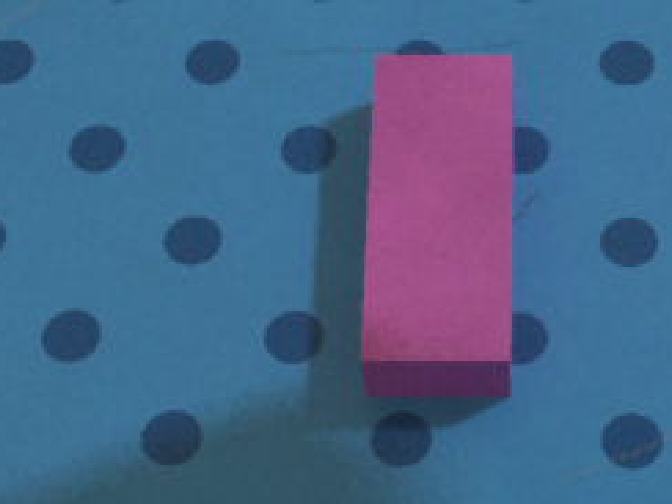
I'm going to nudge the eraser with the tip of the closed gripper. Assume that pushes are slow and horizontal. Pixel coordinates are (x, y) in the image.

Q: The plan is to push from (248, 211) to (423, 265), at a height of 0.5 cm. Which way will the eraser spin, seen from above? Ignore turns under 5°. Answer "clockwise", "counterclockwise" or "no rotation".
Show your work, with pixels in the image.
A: In the image, it goes mostly right.
The center of mass is at (441, 221).
The push's line passes below the center of mass.
Pushing right, below the center of mass, turns it counterclockwise.
Answer: counterclockwise
